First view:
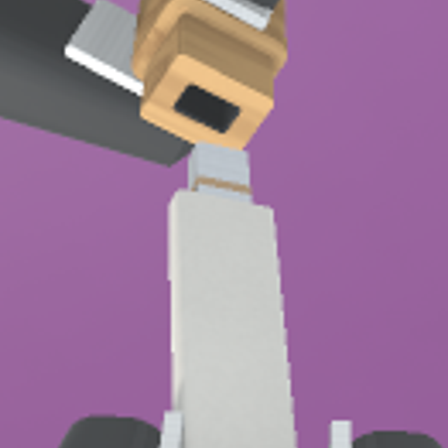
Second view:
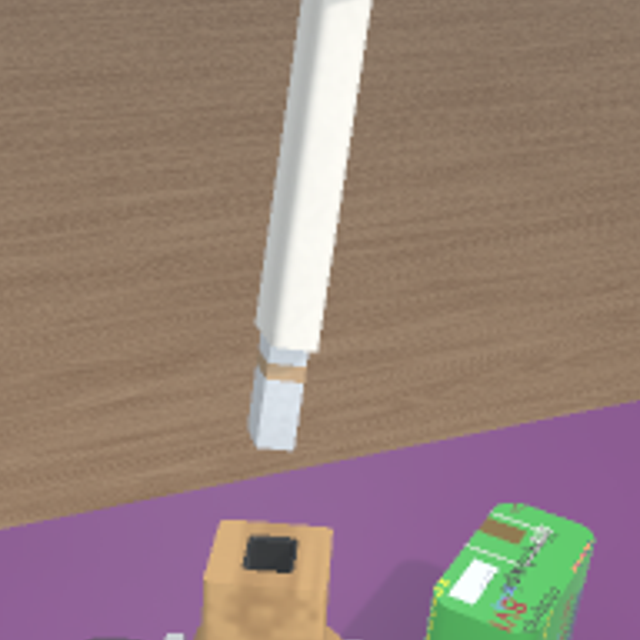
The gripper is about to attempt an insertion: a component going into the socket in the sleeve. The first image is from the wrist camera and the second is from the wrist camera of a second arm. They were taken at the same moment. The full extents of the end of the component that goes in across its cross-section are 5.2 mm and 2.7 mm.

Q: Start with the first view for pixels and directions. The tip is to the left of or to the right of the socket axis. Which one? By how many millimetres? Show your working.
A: Tip at (217, 156), socket at (207, 108)
Gap along the axis ≈ 8.5 mm
Pushed straight in, it lands at (219, 109)
Its miss has a component of 12.1 px to the right
Scale that way ≈ 9.88 px/mm
Offset = 12.1 / 9.88 = 1.2 mm
=> Right, 1.2 mm
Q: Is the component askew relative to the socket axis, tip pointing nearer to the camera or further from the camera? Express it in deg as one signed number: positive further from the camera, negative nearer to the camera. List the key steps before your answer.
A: Tip at (217, 156)
30 mm back along its center line: (232, 399)
If it were straight, that would be at (211, 366)
The difference has a component of 35.0 px further from the camera
At about 9.15 px/mm, that's 35.0 / 9.15 = 3.8 mm
Its rear end leans asin(3.8 / 30) = 7° that way, so its tip points nearer to the camera
=> -7
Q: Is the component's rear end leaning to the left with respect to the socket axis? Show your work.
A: Tip at (217, 156)
30 mm back along its center line: (232, 399)
If it were straight, that would be at (211, 366)
The difference has a component of 23.1 px to the right
At about 12.39 px/mm, that's 23.1 / 12.39 = 1.9 mm
Its rear end leans asin(1.9 / 30) = 4° that way, so its tip points to the left
=> No
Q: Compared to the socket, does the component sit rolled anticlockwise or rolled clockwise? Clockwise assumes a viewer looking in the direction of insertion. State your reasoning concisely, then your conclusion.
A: Across its tip, its midline runs from (191, 150) to (243, 161)
Matched to the socket, that would run from (194, 146) to (240, 165)
So it's rolled about 12° anticlockwise
=> Anticlockwise
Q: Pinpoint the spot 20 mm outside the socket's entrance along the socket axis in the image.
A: (201, 227)
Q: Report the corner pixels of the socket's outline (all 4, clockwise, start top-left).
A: (190, 85), (239, 109), (223, 132), (174, 108)
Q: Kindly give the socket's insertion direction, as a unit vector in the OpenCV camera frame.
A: [-0.02, -0.57, 0.82]
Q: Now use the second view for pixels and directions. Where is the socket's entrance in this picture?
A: (270, 553)
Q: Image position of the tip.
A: (269, 440)
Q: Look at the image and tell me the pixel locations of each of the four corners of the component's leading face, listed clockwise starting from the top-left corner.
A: (246, 429), (283, 432), (293, 451), (255, 447)
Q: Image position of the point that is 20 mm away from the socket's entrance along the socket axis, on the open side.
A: (285, 289)
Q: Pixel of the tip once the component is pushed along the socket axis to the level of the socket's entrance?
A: (263, 546)
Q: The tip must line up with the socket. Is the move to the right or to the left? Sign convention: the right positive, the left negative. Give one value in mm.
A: 0.5
